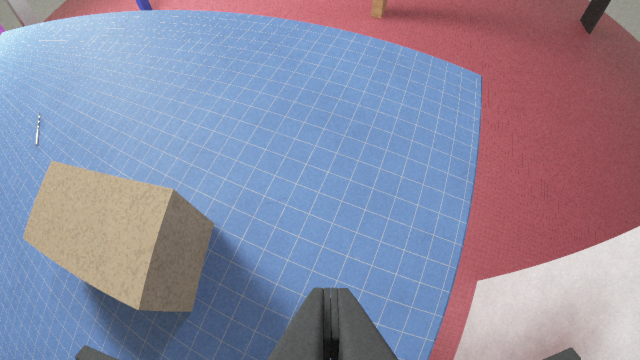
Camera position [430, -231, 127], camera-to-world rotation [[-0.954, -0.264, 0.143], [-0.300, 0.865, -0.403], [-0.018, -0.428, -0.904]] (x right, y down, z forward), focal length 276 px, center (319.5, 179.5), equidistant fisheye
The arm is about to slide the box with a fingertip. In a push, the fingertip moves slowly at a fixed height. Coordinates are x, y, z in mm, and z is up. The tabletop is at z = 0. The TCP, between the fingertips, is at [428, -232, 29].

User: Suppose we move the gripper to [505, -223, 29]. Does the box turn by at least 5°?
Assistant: No

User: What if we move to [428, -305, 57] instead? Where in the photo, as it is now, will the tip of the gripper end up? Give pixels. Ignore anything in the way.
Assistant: [389, 85]

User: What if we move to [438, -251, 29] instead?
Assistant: [321, 241]

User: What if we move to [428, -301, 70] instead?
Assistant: [394, 67]
